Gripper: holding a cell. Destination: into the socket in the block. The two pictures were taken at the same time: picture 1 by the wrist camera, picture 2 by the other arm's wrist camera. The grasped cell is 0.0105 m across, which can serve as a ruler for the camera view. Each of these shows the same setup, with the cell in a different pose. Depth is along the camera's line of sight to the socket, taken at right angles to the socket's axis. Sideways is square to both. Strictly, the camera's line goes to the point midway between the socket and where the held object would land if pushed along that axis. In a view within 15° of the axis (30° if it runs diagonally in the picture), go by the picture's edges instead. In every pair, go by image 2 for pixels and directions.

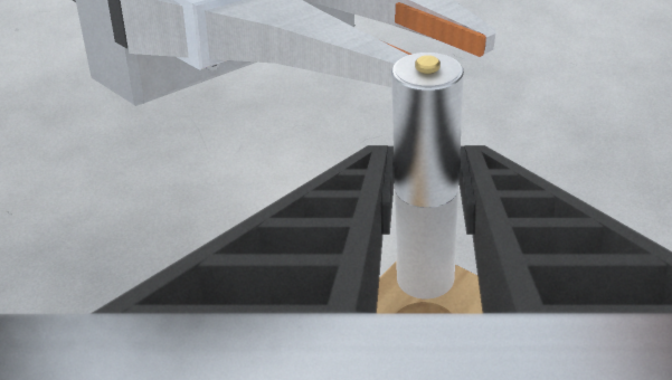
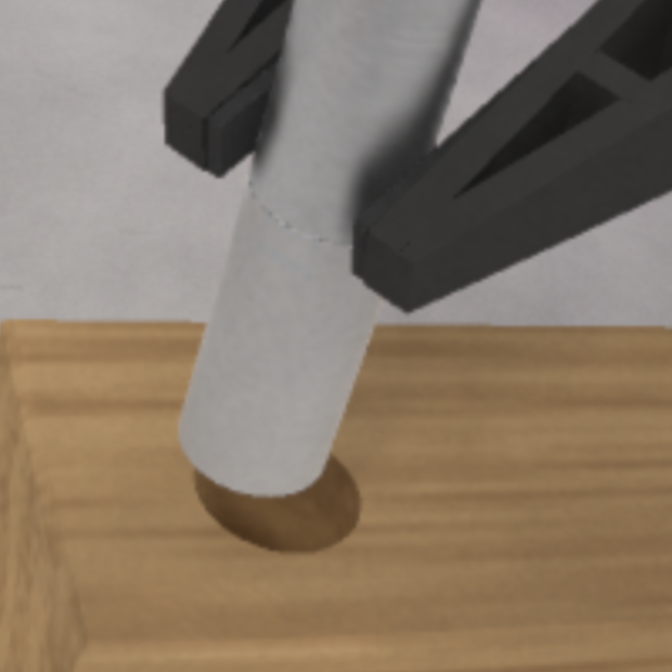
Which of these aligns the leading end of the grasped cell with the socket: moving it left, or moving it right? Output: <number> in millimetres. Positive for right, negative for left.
2.8
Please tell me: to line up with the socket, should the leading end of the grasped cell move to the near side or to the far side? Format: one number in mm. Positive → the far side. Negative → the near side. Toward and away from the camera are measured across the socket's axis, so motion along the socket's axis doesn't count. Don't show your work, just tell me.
4.7
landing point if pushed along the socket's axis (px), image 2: (226, 518)

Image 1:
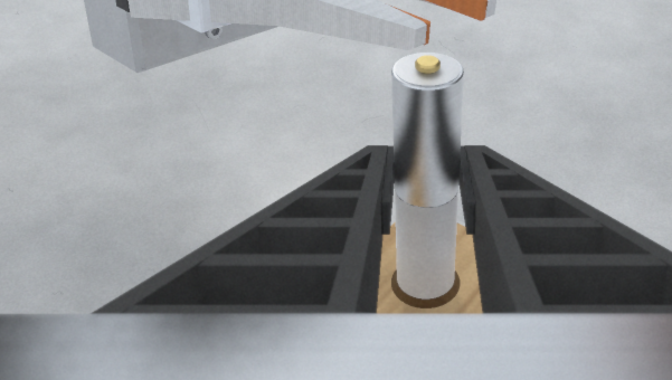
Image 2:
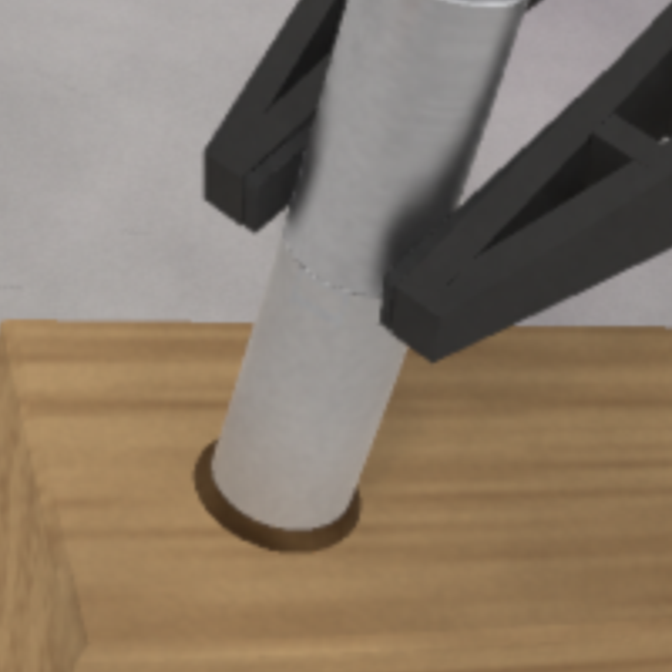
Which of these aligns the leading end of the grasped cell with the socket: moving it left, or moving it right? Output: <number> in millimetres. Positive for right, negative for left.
0.0
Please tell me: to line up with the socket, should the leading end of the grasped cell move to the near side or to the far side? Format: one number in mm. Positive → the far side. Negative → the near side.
0.0
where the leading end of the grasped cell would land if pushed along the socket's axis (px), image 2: (278, 489)

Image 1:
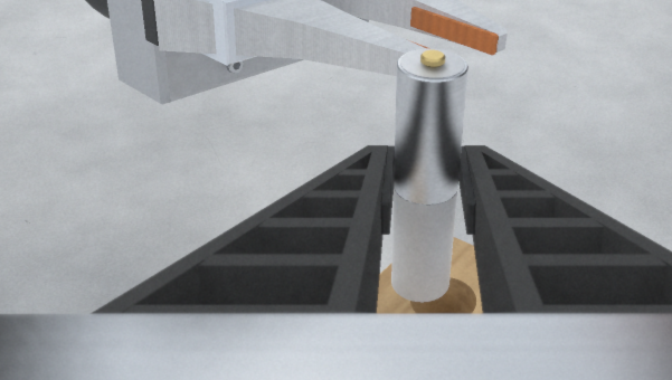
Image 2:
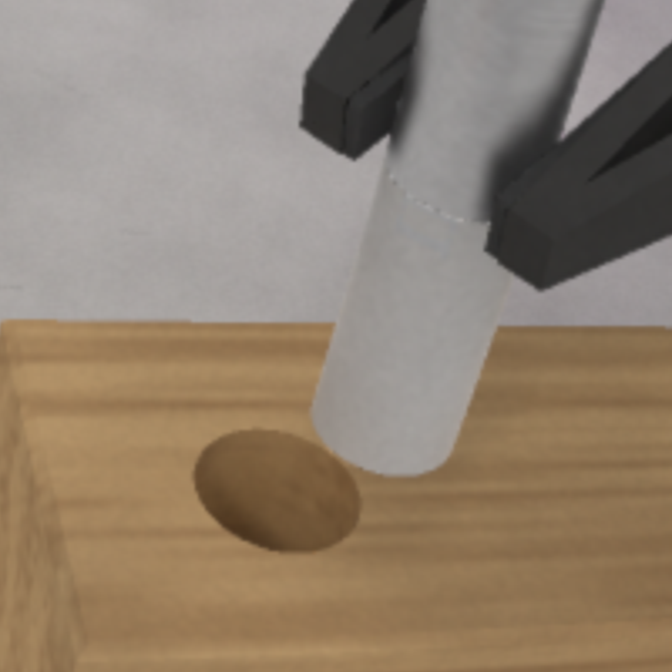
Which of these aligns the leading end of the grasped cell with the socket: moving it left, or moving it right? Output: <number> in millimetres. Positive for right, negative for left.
-5.5
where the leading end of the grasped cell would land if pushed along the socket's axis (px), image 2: (352, 504)

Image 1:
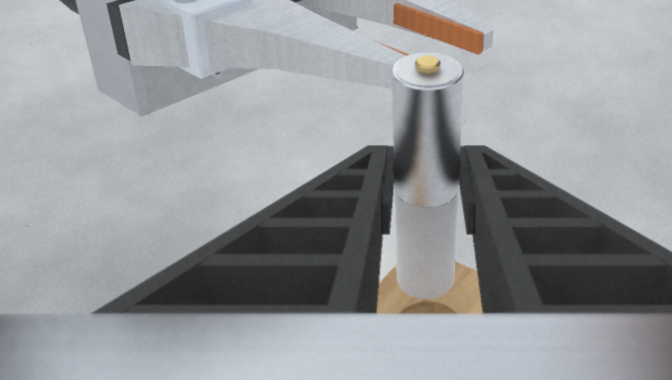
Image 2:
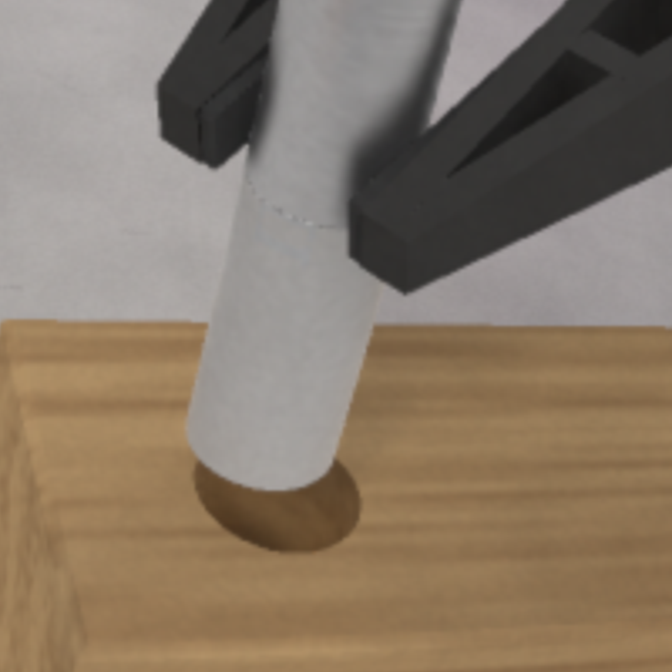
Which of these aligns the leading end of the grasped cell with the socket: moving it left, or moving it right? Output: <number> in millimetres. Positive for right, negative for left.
2.3
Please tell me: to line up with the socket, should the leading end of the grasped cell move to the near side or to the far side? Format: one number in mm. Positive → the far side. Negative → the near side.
4.4
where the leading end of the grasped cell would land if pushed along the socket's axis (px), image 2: (233, 518)
